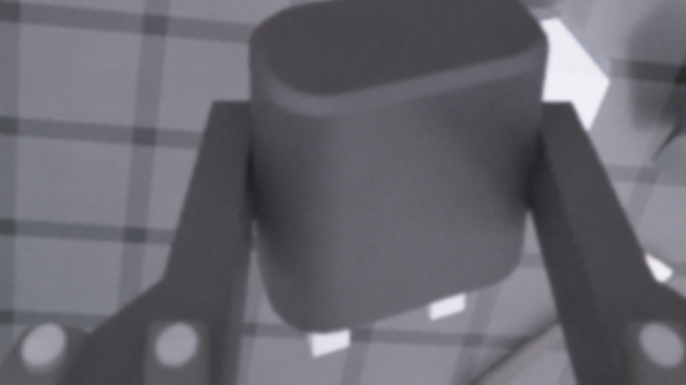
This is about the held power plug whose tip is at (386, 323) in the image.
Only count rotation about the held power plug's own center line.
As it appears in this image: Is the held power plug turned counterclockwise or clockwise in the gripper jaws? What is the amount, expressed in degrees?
Counterclockwise, 18.1°
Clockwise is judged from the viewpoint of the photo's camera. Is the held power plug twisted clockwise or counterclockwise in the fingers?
Counterclockwise
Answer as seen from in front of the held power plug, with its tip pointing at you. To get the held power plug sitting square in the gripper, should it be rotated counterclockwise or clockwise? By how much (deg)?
Counterclockwise, 18.1°
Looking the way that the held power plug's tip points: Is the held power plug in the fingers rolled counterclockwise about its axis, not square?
Yes
